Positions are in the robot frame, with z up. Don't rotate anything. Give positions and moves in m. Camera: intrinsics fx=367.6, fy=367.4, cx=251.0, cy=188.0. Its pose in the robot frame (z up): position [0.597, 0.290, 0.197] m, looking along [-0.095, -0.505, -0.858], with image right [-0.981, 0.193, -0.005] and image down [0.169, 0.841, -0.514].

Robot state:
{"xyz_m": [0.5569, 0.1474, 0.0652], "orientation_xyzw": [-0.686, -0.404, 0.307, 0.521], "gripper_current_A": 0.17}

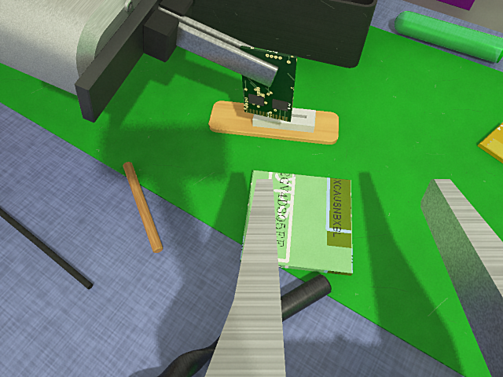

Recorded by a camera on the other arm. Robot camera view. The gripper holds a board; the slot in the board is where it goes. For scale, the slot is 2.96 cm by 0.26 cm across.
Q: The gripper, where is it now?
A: [0.5569, 0.1474, 0.0652]
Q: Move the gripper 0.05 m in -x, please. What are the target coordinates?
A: [0.5069, 0.1474, 0.0652]
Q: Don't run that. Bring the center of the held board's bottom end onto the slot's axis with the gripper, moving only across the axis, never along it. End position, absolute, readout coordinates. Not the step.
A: [0.5407, 0.1302, 0.0652]
